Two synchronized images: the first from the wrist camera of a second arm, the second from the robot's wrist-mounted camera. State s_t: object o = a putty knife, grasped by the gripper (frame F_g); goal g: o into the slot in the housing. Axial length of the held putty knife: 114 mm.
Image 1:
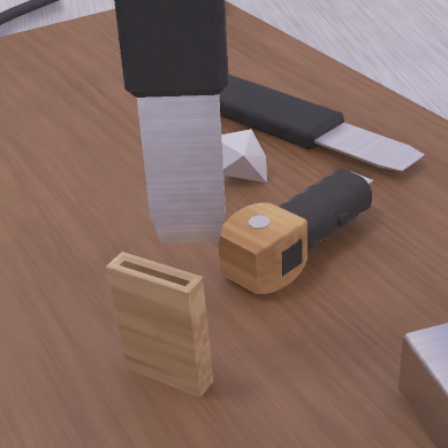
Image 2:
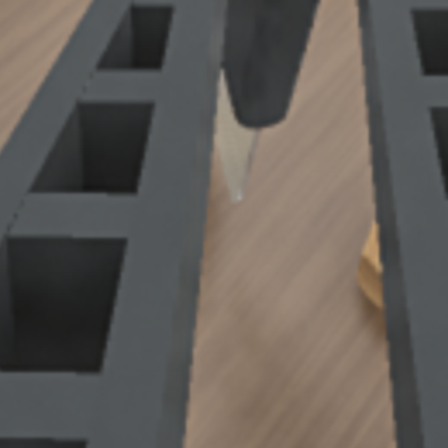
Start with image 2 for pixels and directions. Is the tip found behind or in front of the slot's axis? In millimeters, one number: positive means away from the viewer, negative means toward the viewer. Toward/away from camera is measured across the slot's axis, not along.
-7.4
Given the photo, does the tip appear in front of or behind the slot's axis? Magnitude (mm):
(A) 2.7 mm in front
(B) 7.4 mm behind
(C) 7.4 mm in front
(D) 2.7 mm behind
C
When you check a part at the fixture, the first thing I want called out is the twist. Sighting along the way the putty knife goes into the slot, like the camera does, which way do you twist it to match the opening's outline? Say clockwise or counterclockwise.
clockwise
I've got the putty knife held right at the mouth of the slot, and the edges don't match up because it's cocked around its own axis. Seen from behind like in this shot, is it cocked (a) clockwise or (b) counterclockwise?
b
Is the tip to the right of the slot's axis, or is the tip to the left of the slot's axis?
Right
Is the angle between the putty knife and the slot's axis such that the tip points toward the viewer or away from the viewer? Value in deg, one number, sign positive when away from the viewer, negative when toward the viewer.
0
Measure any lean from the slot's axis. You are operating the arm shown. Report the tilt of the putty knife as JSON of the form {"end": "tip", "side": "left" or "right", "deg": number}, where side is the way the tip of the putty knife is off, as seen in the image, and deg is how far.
{"end": "tip", "side": "left", "deg": 6}
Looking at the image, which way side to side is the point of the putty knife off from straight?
Left
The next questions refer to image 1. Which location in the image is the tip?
(190, 242)
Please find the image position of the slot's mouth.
(153, 270)
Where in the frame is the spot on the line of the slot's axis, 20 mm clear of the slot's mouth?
(143, 200)
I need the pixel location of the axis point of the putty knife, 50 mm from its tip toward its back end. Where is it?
(173, 38)
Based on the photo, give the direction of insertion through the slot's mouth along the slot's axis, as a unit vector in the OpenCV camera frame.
[0.06, 0.79, 0.61]
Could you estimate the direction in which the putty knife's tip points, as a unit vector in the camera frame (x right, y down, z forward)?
[0.04, 0.84, 0.54]
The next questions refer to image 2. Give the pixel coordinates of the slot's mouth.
(176, 133)
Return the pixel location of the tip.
(223, 163)
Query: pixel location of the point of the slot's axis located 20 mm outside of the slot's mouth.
(171, 84)
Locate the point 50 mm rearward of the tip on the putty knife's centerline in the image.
(253, 22)
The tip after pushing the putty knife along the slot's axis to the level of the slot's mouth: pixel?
(223, 170)
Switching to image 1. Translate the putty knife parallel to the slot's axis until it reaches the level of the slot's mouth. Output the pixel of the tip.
(191, 252)
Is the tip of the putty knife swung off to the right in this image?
No.
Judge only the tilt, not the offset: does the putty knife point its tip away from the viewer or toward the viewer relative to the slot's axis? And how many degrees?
Toward, 5°
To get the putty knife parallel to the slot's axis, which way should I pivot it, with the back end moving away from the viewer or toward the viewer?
Toward
